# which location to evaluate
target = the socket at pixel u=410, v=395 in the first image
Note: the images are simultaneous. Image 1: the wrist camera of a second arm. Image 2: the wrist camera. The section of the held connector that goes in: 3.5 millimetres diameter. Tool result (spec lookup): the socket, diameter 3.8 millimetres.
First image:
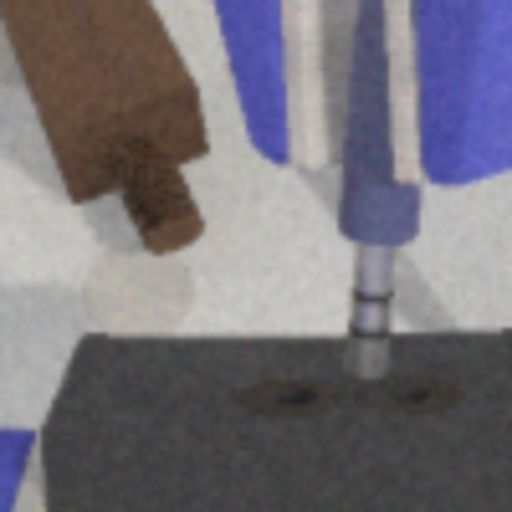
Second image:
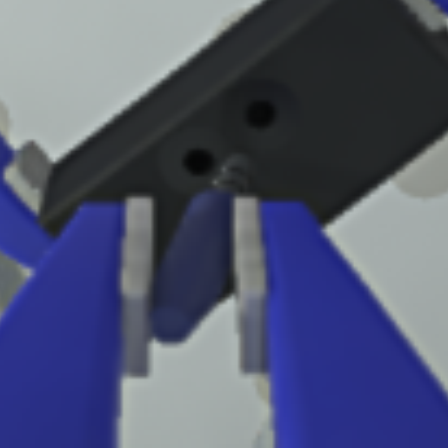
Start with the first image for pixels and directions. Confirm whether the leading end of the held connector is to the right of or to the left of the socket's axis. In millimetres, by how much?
left, 3.7 mm
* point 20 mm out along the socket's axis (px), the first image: [406, 172]
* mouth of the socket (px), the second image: [199, 162]
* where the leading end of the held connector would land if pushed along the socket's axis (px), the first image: [365, 382]
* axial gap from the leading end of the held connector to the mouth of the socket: 0.8 mm
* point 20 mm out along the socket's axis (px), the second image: [190, 243]
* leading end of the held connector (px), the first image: [365, 374]
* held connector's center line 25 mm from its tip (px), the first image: [388, 109]
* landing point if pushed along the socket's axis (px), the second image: [240, 163]
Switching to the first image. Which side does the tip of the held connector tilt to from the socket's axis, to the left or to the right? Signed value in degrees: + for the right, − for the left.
-5.4
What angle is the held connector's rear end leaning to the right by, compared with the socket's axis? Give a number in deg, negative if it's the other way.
5.4
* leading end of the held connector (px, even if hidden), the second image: [240, 166]
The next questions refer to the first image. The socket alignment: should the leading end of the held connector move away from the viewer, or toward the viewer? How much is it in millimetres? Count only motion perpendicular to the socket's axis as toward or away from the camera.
toward, 3.3 mm
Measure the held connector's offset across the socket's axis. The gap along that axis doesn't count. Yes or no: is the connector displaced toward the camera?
No
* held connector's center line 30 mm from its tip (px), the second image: [187, 284]
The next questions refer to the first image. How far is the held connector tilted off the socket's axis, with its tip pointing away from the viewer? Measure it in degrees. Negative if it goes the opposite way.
7.5
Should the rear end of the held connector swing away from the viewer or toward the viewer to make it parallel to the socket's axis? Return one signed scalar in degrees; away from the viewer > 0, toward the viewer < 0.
7.5
